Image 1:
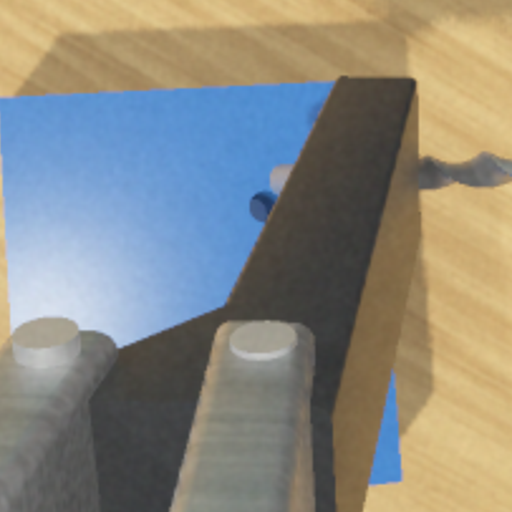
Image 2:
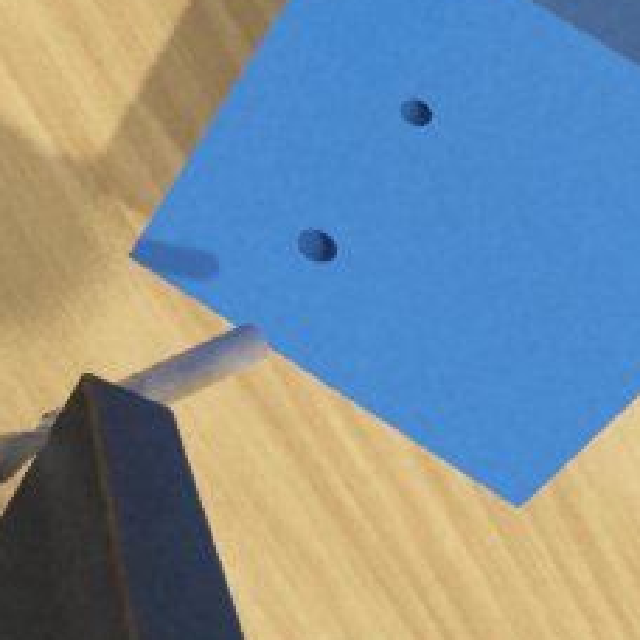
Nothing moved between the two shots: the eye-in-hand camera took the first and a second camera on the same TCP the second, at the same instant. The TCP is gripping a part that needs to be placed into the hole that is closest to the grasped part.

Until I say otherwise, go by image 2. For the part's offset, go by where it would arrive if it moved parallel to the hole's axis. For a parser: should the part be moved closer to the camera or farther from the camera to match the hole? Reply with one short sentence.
It should be moved closer to the camera.
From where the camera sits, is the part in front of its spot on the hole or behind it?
behind
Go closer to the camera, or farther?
Closer.
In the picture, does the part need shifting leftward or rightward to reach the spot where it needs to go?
It needs shifting rightward.
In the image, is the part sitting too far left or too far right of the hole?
Left
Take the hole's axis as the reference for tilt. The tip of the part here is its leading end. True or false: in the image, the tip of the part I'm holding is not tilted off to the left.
True
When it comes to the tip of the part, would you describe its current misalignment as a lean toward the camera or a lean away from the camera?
Away
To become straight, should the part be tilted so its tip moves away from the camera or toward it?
It should be tilted so its tip moves toward the camera.
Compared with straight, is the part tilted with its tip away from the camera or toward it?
It's tilted with its tip away from the camera.
